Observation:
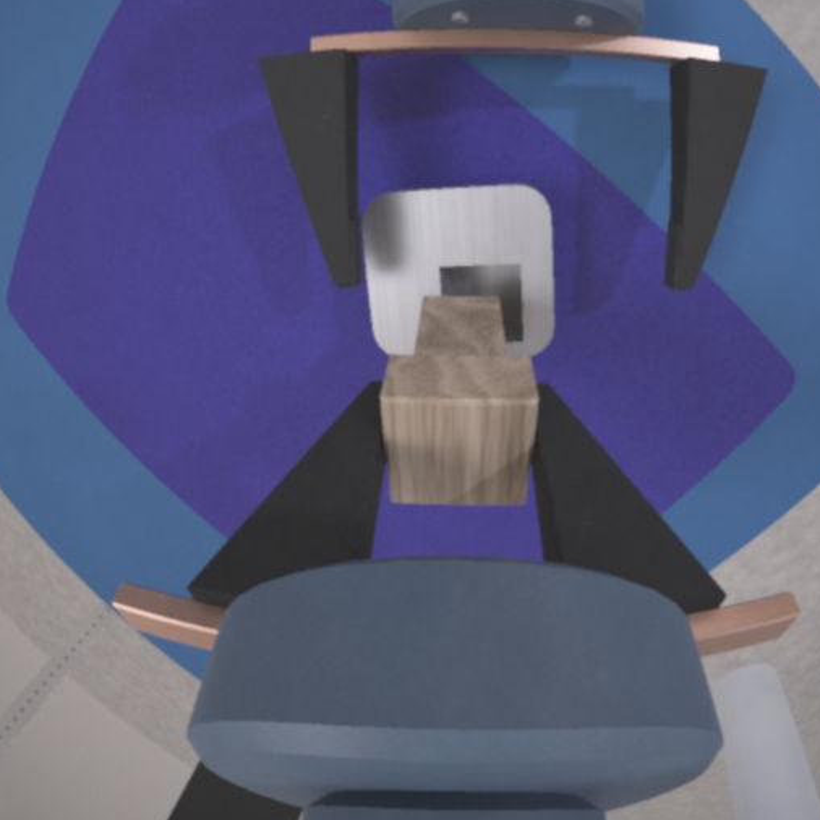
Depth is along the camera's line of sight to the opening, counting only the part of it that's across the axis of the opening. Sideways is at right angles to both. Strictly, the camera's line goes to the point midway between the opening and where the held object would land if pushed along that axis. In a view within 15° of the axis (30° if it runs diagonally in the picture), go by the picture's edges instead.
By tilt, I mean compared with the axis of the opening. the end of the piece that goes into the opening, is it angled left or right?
left

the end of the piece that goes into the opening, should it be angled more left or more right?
right

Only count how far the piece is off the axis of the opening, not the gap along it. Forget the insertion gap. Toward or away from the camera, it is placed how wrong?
Too far away from the camera

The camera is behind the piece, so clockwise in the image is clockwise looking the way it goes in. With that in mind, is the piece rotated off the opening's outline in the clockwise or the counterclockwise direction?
It's rotated off in the clockwise direction.

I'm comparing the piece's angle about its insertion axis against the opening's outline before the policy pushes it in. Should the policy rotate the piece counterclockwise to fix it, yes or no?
Yes.

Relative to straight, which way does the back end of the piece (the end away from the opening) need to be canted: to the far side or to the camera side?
Camera side

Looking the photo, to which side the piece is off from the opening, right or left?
Left
